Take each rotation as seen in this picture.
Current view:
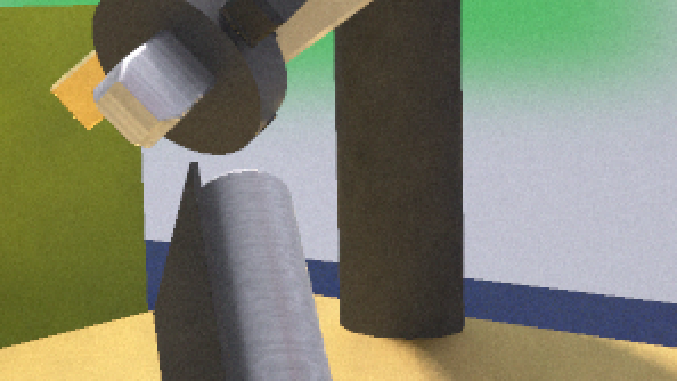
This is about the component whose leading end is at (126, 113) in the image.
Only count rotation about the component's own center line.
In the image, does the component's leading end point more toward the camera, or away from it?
Toward
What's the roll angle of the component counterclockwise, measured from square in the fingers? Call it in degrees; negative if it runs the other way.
+6
